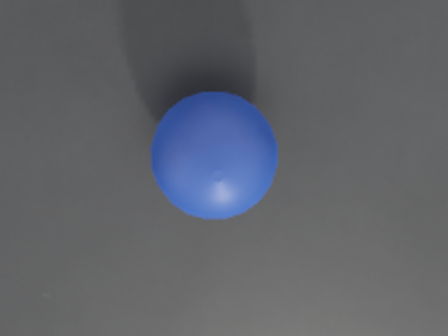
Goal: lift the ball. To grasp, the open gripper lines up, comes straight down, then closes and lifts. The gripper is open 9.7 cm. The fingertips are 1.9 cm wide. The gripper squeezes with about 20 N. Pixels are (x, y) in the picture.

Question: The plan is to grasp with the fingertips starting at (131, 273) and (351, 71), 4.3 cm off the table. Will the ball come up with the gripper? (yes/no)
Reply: no
